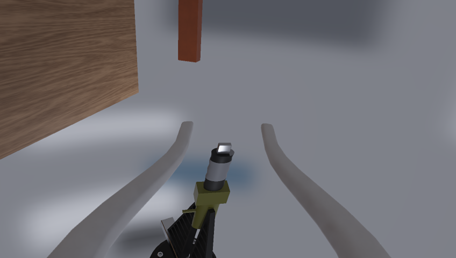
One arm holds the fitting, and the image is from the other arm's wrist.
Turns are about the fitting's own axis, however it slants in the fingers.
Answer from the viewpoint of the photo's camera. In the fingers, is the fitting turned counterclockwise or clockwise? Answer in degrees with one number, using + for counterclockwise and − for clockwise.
-16
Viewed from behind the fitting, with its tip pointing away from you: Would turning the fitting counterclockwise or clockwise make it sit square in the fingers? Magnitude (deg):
Clockwise, 16°
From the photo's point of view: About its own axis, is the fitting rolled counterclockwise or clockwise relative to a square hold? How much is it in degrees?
Clockwise, 16°
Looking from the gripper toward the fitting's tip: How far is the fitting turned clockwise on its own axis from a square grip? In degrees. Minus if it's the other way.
-16
